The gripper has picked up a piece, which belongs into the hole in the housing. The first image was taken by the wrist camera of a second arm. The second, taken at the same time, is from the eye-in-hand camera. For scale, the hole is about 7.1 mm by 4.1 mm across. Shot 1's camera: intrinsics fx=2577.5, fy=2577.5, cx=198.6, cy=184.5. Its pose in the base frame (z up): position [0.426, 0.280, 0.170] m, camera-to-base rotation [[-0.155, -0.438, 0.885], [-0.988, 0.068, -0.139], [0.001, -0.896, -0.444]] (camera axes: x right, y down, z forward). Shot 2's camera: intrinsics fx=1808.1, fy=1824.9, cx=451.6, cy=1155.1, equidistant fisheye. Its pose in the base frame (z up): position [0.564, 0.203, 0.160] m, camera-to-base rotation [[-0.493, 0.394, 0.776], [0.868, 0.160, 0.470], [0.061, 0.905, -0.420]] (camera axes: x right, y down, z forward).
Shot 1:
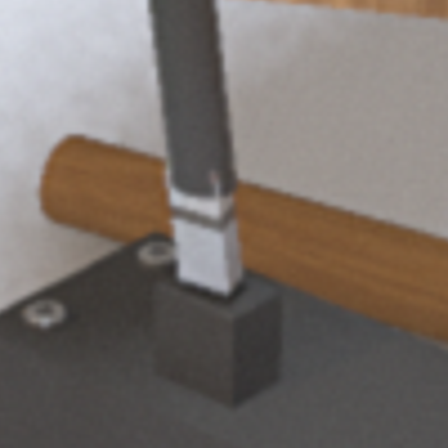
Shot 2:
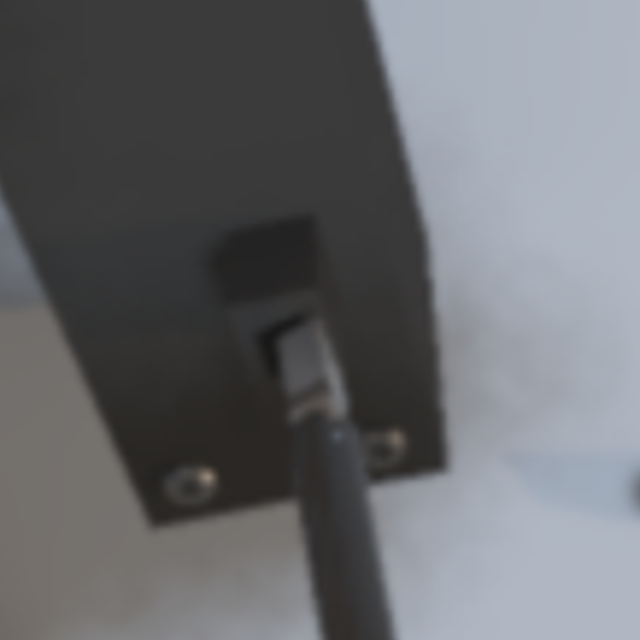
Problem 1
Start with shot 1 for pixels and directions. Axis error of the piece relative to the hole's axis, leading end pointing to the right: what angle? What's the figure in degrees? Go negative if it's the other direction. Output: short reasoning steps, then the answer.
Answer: Leading end at (215, 278)
20 mm back along its center line: (193, 97)
If it were straight, that would be at (215, 92)
The difference has a component of 22.3 px to the left
At about 10.57 px/mm, that's 22.3 / 10.57 = 2.1 mm
Its tail end leans asin(2.1 / 20) = 6° that way, so its leading end points to the right
=> 6
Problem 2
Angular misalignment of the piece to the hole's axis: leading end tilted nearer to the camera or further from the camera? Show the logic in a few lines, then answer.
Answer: If it were straight, the piece would be seen about 62° from end-on
It's seen about 60° from end-on
Its tail end leans 62 - 60 = 2° nearer to the camera, so its leading end points further from the camera
=> Further
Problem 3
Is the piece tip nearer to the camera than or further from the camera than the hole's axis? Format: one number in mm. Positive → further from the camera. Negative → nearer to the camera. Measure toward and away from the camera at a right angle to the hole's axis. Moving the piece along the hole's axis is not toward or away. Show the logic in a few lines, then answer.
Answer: Shot 1: leading end at (215, 278), hole at (218, 285)
Shot 2: leading end at (306, 350), hole at (285, 350)
Let g be the gap along the axis, d the offset away from shot 1's camera, and s the offset to the right in shot 1
s ≈ -0.3 mm
In shot 1 it looks 0.7 mm out along the axis: 0.88 g + 0.48 d = 0.7
In shot 2 it looks 1.6 mm across the axis (right is positive): -0.58 d - 0.82 s = 1.6
Solving: g = 2.1 mm, d = -2.3 mm
=> -2.3
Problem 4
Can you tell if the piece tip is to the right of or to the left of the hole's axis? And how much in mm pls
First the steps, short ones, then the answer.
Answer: Leading end at (215, 278), hole at (218, 285)
Gap along the axis ≈ 2.0 mm
Pushed straight in, it lands at (215, 296)
Its miss has a component of 3.0 px to the left
Scale that way ≈ 10.11 px/mm
Offset = 3.0 / 10.11 = 0.3 mm
=> 0.3 mm left
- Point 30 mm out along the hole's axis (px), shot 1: (219, 5)
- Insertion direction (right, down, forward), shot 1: [0.00, 0.90, 0.44]
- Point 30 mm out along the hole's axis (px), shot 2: (287, 633)
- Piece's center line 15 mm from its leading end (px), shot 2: (330, 486)
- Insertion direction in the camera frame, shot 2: [-0.06, -0.91, 0.42]
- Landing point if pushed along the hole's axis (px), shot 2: (306, 334)
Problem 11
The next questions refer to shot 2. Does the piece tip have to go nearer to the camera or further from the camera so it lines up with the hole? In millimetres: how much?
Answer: 1.7 mm further
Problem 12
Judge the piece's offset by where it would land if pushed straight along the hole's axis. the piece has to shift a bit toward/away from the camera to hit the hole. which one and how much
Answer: away, 1.7 mm
